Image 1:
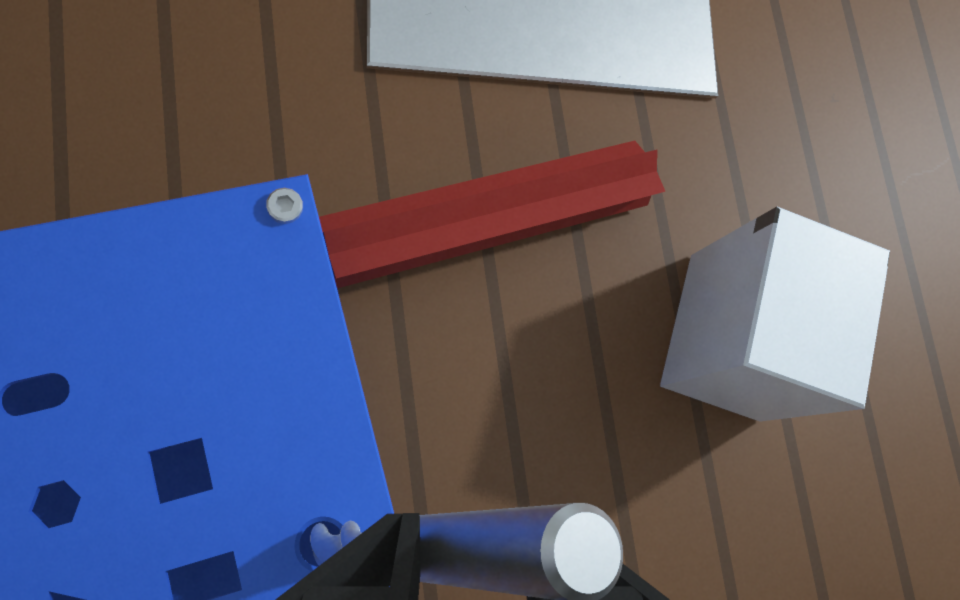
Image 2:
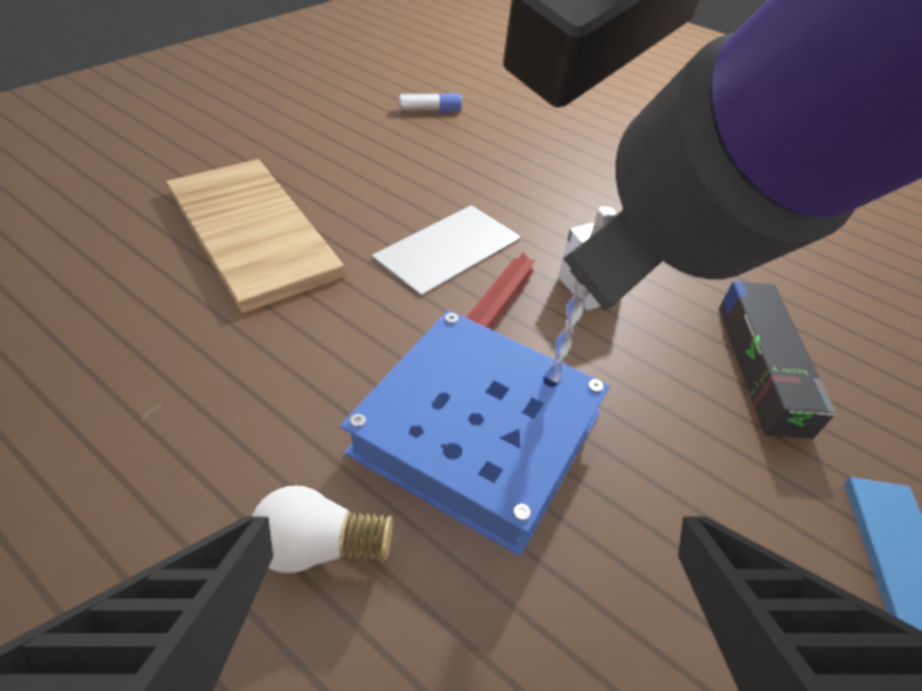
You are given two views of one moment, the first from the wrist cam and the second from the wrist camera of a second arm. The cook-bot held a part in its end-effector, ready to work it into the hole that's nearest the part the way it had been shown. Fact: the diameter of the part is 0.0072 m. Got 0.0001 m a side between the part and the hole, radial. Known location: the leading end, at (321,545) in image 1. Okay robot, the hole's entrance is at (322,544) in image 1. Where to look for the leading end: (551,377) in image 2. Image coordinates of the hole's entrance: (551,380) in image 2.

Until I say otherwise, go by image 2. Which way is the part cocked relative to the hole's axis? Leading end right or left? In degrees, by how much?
Left, 3 degrees

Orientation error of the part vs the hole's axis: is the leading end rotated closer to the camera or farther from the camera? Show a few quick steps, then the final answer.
If it were straight, the part would be seen about 42° from end-on
It's seen about 54° from end-on
Its back end leans 54 - 42 = 12° farther from the camera, so its leading end points closer to the camera
Answer: Closer
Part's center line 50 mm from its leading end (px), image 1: (431,548)
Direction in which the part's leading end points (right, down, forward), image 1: [-0.41, 0.27, 0.87]
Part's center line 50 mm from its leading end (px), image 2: (583,284)
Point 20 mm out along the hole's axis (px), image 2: (559,350)
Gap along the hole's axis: 1.7 mm
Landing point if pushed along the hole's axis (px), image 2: (551,380)
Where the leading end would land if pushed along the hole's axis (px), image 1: (321,544)

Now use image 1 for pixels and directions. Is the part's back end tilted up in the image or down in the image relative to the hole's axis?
Up

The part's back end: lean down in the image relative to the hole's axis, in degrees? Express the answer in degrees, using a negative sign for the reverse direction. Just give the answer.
-4
